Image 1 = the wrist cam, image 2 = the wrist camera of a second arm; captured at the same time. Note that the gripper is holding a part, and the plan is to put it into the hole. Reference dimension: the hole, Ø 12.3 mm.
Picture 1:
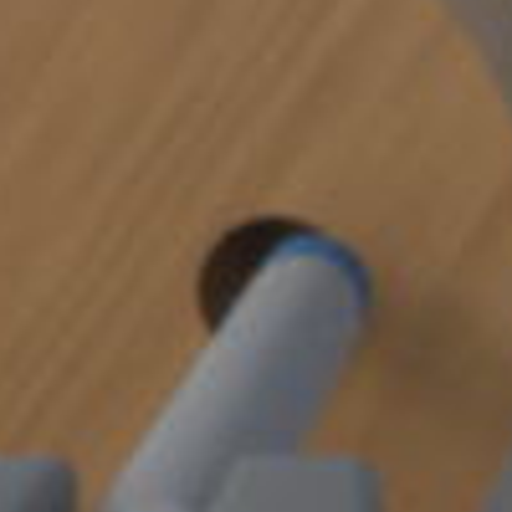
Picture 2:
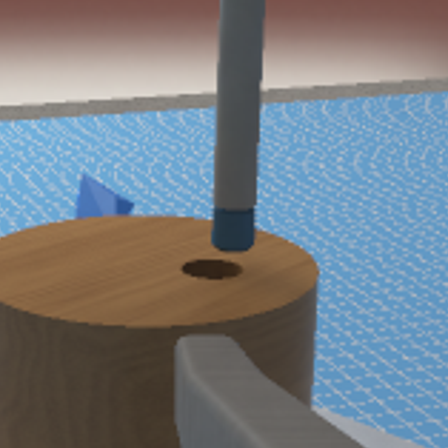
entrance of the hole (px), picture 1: [276, 294]
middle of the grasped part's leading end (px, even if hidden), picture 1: [317, 286]
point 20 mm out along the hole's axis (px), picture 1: [235, 354]
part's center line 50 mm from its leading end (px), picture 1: [214, 464]
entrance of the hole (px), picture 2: [212, 269]
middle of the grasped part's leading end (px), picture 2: [232, 247]
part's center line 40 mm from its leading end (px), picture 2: [240, 44]
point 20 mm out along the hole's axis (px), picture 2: [214, 170]
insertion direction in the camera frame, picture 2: [0.01, 0.95, 0.30]
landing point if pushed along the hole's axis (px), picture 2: [232, 267]
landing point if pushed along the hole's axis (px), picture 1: [324, 274]
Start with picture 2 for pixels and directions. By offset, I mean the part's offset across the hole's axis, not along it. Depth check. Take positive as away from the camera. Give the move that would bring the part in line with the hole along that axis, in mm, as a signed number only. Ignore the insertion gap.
-1
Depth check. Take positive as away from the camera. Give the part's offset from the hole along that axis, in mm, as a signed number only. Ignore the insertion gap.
+1
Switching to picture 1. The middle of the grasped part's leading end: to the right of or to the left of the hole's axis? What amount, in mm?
right, 4 mm
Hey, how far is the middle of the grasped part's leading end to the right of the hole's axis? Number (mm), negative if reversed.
4
